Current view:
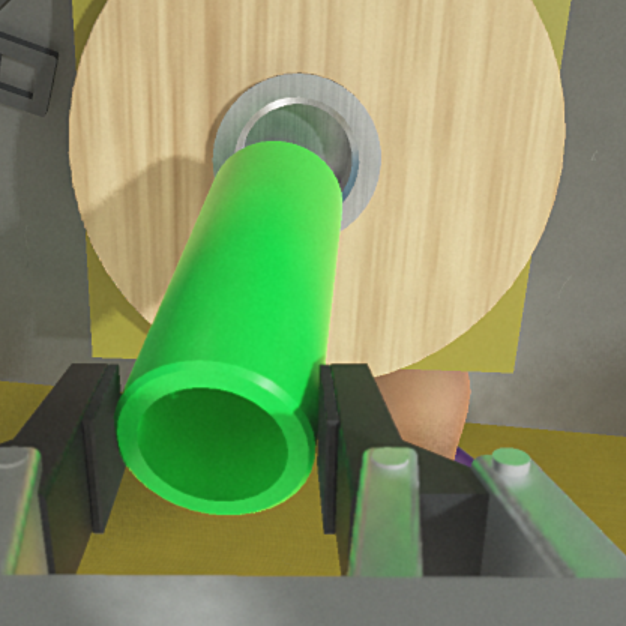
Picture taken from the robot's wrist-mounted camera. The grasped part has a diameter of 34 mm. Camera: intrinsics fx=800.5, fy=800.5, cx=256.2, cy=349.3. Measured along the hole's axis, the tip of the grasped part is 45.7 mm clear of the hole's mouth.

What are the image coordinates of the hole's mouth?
(296, 162)
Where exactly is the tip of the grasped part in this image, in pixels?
(276, 204)
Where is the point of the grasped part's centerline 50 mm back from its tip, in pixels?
(248, 309)
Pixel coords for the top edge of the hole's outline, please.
(297, 104)
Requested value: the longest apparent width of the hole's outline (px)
114 px
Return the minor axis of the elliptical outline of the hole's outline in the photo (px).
111 px
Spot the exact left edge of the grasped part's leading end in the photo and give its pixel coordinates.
(211, 201)
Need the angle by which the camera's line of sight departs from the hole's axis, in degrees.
8.5 deg
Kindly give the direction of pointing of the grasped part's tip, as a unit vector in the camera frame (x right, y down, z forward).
[0.13, -0.58, 0.80]
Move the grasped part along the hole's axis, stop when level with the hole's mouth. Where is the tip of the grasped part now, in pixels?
(279, 175)
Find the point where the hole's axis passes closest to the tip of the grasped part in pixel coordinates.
(297, 189)
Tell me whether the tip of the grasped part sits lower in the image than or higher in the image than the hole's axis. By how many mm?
Lower, 4 mm
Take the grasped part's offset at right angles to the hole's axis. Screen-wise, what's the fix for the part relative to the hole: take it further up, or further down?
Take it further up on the screen.
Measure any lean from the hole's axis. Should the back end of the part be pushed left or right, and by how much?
Right, 5.3°
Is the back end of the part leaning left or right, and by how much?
Left, 5.3°
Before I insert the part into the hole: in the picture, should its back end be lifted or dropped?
Lifted
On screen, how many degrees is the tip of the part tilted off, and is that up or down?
14.0°, up
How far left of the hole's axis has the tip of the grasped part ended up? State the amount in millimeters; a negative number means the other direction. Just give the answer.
+5
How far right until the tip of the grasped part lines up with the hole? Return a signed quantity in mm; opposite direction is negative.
+5
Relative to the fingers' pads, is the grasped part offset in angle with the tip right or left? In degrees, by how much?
Right, 6.7 deg
